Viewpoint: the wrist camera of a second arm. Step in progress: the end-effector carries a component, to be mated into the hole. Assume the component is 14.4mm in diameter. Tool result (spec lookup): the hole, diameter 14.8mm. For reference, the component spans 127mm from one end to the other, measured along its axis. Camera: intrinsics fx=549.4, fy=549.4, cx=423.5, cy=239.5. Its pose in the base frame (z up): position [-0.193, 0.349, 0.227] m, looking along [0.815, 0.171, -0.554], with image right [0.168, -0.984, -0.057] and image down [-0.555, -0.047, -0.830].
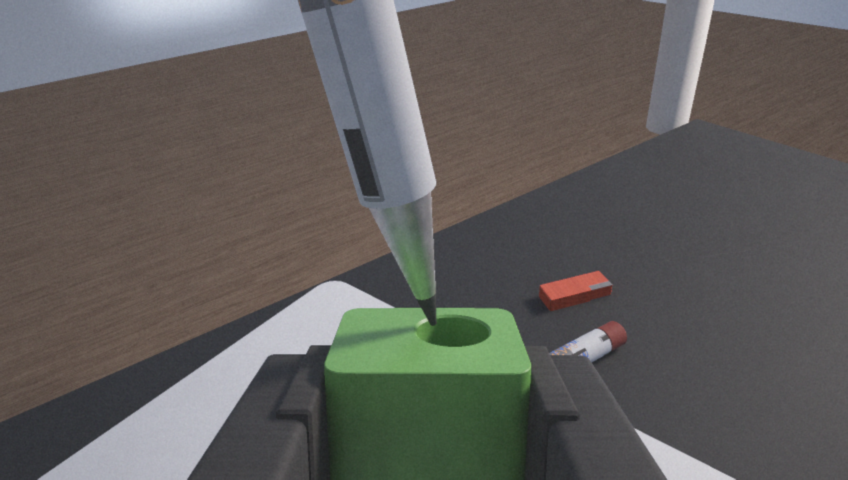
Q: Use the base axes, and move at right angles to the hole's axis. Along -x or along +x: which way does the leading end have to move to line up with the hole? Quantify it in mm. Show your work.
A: Move right ≈ 3.9 mm, along [0.13, -0.99, -0.05]
Move to the far side ≈ -2.0 mm, along [0.94, 0.14, -0.32]
x: 3.9 × 0.13 + -2.0 × 0.94 = -1.4 mm
=> -x, 1.4 mm

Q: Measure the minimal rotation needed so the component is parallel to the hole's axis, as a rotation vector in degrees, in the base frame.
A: [10, 14, -3]

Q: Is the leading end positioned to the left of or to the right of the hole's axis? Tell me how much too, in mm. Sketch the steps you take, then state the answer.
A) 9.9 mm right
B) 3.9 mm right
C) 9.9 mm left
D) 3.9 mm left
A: Leading end at (433,323), hole at (452,329)
Gap along the axis ≈ 0.4 mm
Pushed straight in, it lands at (433,325)
Its miss has a component of 19.2 px left
Scale that way ≈ 4.88 px/mm
Offset = 19.2 / 4.88 = 3.9 mm
=> D

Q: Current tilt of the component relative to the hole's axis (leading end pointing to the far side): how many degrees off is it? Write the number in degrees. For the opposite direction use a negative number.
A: 13

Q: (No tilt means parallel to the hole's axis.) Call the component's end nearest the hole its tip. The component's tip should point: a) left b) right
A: a

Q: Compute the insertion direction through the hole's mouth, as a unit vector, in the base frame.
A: [-0.32, 0.00, -0.95]
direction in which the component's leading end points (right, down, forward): [0.22, 0.87, 0.45]
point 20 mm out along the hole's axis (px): (454,234)
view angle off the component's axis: 55°
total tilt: 18°
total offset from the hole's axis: 4.4 mm
